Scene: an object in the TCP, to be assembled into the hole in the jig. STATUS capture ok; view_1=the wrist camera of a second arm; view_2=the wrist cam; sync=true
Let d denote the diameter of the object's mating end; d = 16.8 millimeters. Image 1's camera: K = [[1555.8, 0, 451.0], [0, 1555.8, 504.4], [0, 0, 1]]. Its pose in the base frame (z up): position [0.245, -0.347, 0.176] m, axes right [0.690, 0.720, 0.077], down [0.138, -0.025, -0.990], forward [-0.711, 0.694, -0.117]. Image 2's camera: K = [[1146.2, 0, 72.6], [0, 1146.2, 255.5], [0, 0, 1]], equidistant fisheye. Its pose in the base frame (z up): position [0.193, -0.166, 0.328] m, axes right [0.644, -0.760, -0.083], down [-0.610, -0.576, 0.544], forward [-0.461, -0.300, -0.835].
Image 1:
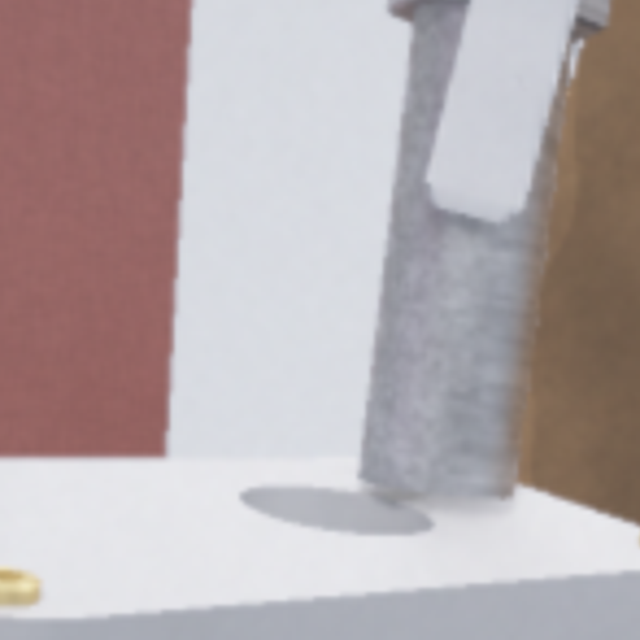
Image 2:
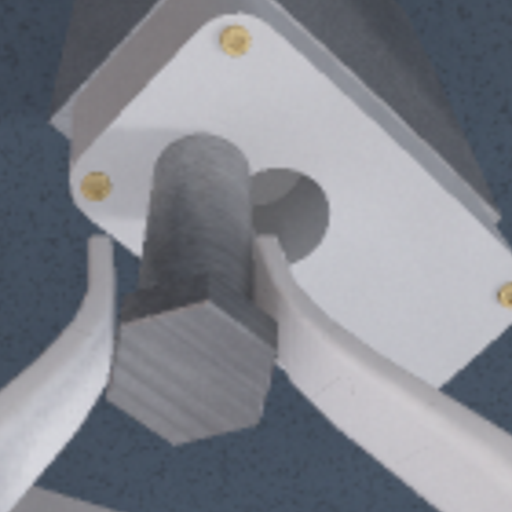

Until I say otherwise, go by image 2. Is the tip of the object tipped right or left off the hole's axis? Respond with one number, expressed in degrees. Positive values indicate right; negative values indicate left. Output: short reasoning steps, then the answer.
Tip at [202, 178]
50 mm back along its center line: [192, 348]
If it were straight, that would be at [238, 334]
The difference has a component of 48.0 px left
At about 7.59 px/mm, that's 48.0 / 7.59 = 6.3 mm
Its back end leans asin(6.3 / 50) = 7° that way, so its tip points right
Answer: 7

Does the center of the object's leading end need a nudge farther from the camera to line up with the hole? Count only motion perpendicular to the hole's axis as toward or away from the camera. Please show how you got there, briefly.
Image 2: tip at [202, 178], hole at [275, 218]
Image 1: tip at [435, 488], hole at [337, 509]
Let g be the gap along the axis, d the offset away from image 2's camera, and s the offset to the right in image 2
s ≈ -10.2 mm
In image 2 it looks -10.5 mm out along the axis: 0.46 g + 0.88 d + 0.05 s = -10.5
In image 1 it looks 3.8 mm out along the axis: 0.98 g - 0.04 d - 0.21 s = 3.8
Solving: g = 1.2 mm, d = -12.0 mm
Answer: yes

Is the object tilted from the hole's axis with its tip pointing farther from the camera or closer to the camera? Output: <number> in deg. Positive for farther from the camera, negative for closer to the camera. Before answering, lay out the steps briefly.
Tip at [202, 178]
50 mm back along its center line: [192, 348]
If it were straight, that would be at [238, 334]
The difference has a component of 2.3 px farther from the camera
At about 6.4 px/mm, that's 2.3 / 6.4 = 0.4 mm
Its back end leans asin(0.4 / 50) = 0° that way
Answer: 0
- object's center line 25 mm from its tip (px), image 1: [465, 252]
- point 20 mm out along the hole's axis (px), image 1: [367, 307]
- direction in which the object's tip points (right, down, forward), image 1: [-0.12, 0.99, 0.08]
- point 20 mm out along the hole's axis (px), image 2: [294, 274]
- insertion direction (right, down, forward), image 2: [0.01, -0.47, 0.88]
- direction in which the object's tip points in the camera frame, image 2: [0.12, -0.50, 0.85]
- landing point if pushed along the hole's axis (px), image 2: [201, 175]
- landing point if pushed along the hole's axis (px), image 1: [433, 499]

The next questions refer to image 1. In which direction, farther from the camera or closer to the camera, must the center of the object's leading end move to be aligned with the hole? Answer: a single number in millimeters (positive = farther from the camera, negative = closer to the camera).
-12.4

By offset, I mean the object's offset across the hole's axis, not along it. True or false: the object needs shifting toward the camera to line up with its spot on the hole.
True
